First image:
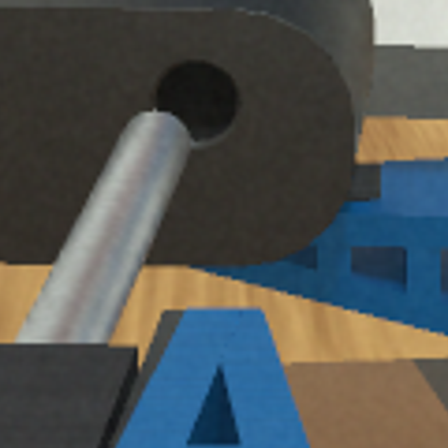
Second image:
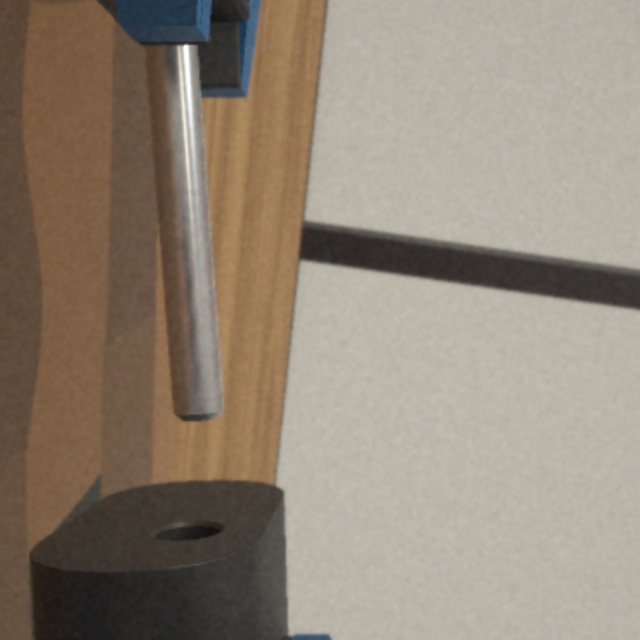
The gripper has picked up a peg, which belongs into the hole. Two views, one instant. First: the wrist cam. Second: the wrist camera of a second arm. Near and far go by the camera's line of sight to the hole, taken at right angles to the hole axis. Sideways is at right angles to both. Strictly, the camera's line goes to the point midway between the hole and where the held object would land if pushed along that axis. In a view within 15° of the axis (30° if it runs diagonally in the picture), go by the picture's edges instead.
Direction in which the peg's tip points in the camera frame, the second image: [0.05, 0.99, 0.09]

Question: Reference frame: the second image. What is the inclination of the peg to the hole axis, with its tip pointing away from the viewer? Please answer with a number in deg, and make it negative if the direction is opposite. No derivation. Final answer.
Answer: -0.8
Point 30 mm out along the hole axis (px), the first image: (103, 298)
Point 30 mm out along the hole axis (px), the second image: (174, 188)

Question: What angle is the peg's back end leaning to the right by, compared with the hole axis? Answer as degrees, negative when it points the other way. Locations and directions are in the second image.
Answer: -2.1

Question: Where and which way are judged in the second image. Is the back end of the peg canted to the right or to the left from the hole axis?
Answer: Left
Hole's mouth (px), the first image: (195, 103)
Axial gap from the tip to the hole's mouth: 9.9 mm

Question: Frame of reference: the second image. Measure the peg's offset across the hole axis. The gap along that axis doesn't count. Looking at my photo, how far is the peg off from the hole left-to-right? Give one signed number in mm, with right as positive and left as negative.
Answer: +1.3 mm
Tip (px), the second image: (199, 419)
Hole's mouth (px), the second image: (188, 530)
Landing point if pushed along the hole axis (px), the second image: (203, 527)
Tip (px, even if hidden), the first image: (158, 139)
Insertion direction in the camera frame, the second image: [0.01, 1.00, 0.09]

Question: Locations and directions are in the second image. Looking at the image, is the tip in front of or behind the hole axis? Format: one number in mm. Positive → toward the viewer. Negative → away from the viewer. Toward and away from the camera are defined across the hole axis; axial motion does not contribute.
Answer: -0.5
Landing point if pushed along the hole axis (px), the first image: (184, 87)
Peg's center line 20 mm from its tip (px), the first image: (87, 289)
